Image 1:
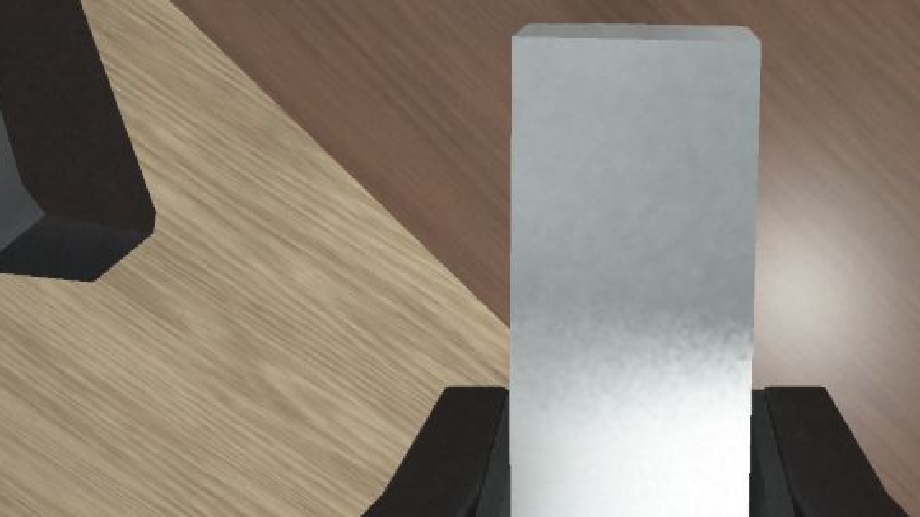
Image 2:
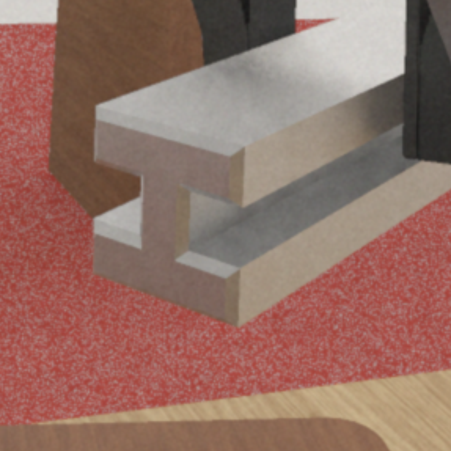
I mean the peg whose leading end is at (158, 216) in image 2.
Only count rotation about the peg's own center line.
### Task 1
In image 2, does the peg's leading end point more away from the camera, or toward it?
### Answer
toward
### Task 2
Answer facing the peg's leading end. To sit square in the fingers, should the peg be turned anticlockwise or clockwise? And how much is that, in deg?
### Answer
anticlockwise, 6 deg
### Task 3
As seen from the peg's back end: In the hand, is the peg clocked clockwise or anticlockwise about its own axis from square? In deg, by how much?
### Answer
anticlockwise, 6 deg
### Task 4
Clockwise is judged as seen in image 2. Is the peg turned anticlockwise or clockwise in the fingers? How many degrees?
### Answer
clockwise, 6 deg
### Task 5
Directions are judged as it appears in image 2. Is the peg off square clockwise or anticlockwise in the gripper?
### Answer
clockwise
